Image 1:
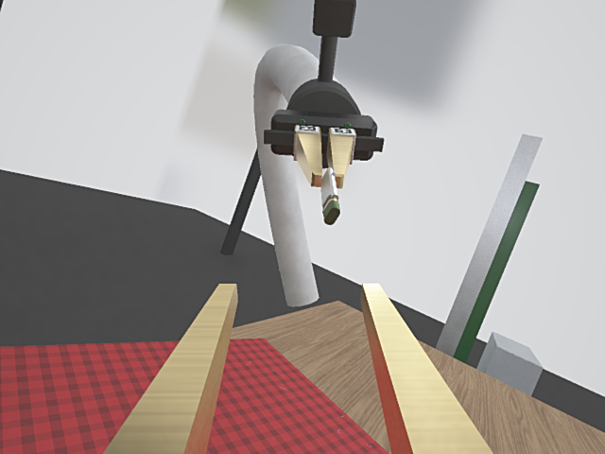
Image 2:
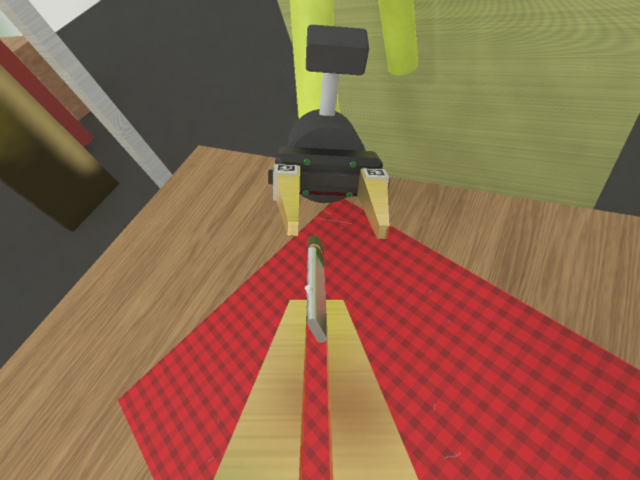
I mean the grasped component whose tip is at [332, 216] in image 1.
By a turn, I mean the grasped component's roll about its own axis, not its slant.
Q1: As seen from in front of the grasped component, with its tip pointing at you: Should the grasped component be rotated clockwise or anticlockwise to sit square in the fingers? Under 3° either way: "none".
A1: anticlockwise
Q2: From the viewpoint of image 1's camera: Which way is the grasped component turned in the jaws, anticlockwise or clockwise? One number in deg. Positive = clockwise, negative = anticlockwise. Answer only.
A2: 24
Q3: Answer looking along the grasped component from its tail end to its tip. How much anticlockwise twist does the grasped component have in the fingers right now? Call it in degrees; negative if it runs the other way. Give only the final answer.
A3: 24
